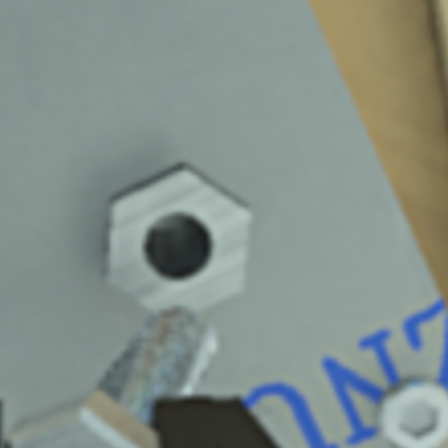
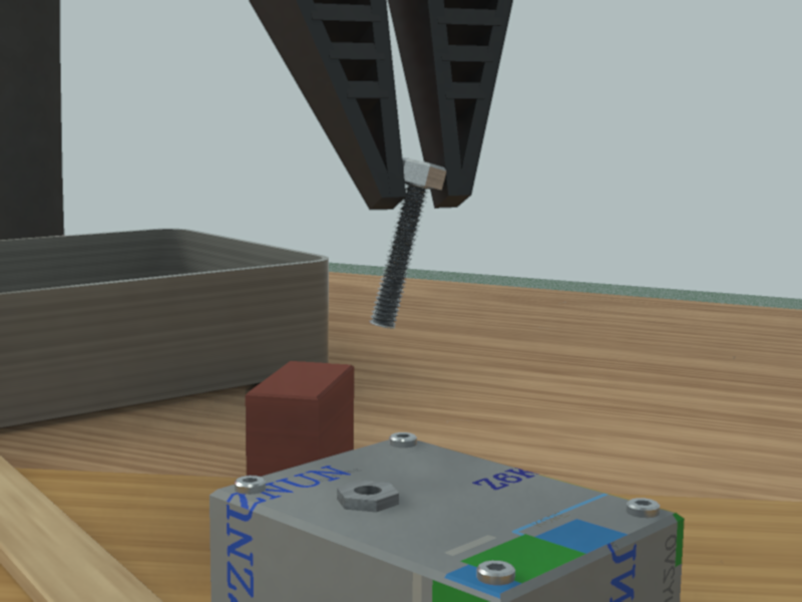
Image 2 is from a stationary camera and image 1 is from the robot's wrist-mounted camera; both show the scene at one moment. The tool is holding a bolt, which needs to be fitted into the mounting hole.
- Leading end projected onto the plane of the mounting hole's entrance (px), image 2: (380,490)
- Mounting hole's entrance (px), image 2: (367,490)
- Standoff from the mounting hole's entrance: 31 mm
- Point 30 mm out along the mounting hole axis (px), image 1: (211,351)
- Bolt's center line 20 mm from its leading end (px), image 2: (409,218)
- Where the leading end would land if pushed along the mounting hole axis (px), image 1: (149,234)
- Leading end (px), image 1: (179,342)
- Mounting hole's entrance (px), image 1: (178,246)
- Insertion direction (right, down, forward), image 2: [-0.01, 0.98, 0.18]
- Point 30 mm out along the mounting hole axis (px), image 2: (369,332)
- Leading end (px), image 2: (381,325)
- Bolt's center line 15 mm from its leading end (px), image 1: (131,408)
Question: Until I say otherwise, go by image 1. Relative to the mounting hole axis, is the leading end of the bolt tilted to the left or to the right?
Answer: Right
